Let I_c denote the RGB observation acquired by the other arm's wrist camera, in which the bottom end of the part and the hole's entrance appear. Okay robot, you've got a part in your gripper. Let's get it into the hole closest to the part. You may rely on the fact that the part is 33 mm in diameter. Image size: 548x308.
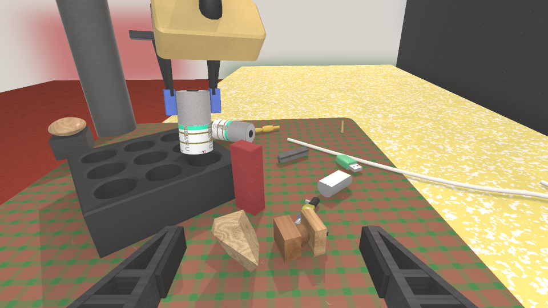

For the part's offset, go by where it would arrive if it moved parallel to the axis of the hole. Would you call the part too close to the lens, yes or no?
No
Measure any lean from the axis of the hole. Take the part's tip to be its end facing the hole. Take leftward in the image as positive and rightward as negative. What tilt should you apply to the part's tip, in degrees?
-4°
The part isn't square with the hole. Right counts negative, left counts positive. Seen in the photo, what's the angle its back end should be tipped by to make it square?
4°
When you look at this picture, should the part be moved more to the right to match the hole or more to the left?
right
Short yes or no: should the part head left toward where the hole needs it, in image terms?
No
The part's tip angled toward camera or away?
toward
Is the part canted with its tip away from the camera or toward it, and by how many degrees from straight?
Tip toward the camera, 7°
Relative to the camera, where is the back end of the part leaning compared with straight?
Away from the camera
